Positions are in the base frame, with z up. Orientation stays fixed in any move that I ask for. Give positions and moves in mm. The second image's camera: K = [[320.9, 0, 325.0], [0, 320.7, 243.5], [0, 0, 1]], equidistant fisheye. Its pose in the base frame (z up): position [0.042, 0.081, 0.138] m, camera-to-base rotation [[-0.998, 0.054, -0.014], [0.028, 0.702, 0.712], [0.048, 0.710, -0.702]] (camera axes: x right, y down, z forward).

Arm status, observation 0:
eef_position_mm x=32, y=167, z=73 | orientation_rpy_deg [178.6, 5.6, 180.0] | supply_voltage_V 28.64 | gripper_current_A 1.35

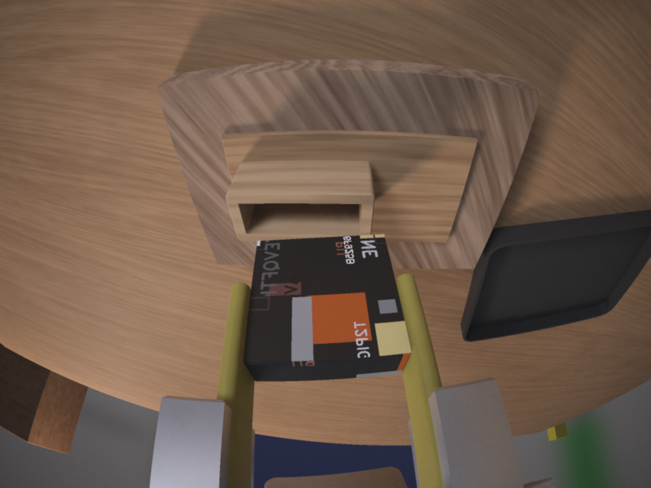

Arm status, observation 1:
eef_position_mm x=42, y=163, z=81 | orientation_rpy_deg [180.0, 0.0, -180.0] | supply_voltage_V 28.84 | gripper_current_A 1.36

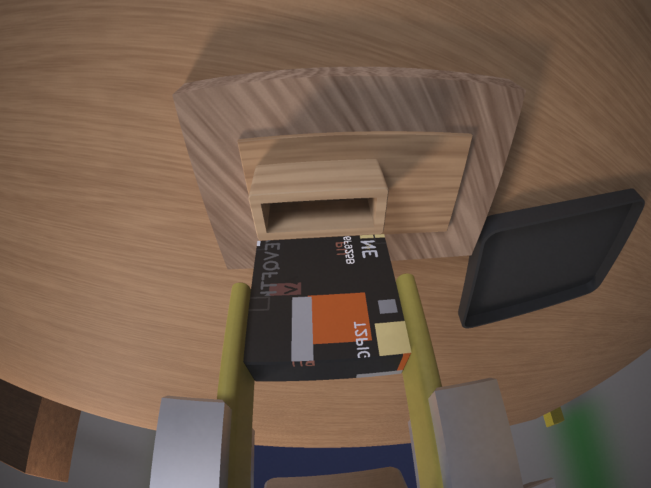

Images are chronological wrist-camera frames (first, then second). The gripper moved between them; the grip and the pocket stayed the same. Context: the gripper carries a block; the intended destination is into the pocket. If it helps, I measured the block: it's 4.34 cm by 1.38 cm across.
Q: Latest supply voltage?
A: 28.84 V

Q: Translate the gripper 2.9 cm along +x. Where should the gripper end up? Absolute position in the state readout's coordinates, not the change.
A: x=71, y=163, z=81

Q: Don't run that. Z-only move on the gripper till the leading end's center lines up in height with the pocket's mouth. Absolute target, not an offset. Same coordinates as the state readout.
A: x=42, y=163, z=61

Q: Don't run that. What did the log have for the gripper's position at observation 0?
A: x=32, y=167, z=73
